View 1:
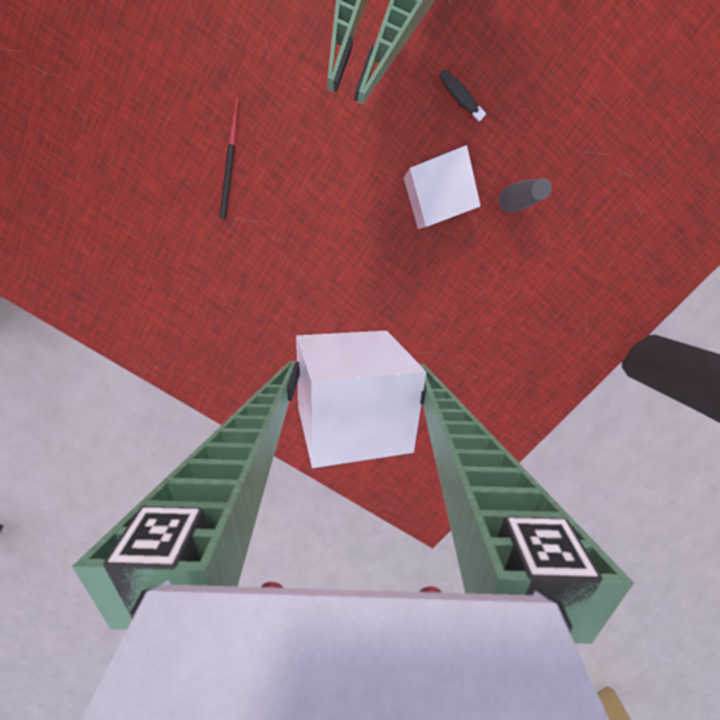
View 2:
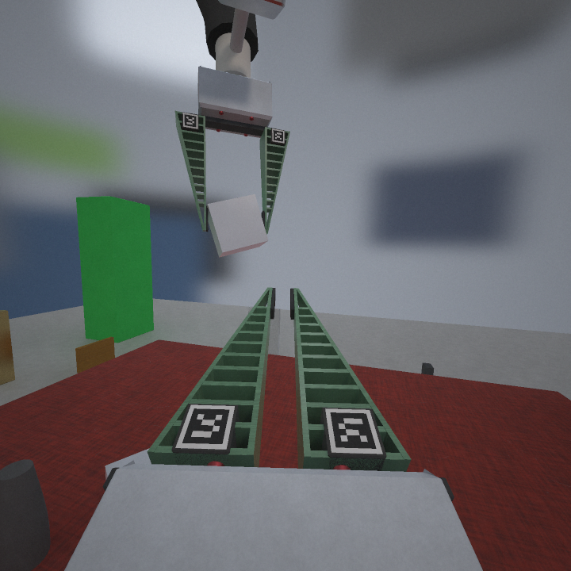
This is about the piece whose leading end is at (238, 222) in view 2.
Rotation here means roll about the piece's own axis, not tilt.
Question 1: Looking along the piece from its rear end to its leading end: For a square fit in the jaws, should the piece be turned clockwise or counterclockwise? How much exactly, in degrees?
16 deg counterclockwise
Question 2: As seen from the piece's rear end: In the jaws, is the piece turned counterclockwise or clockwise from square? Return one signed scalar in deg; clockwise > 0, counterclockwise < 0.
+16
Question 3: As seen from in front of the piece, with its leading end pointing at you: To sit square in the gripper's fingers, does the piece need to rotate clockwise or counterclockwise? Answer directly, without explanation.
clockwise
